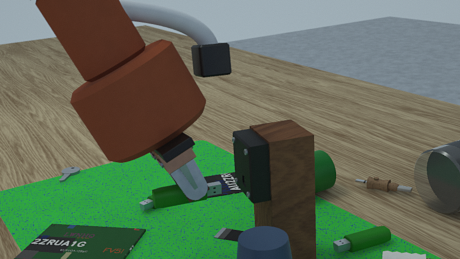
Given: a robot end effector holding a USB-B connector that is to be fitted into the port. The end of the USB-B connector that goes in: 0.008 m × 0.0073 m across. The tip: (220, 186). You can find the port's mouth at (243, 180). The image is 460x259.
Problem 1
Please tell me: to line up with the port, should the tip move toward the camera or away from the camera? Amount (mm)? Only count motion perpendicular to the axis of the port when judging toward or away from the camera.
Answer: Hard to tell from this view: probably between 8.0 mm toward and 4.0 mm away. A closer look or another angle would help.

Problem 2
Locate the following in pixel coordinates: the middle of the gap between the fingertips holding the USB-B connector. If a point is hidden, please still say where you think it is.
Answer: (197, 193)

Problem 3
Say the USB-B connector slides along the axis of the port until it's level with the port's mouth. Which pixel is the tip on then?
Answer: (244, 182)

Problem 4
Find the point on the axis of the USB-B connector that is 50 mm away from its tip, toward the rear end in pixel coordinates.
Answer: (155, 198)

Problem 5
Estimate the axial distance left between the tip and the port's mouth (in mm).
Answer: 19.8 mm

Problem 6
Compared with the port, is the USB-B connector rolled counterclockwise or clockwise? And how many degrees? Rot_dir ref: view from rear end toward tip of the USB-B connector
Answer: Hard to tell from this view: somewhere between 39° clockwise and 5° counterclockwise. I'd look again from closer, or from another side.

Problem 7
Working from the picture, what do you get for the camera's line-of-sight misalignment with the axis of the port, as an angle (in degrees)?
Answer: 74°
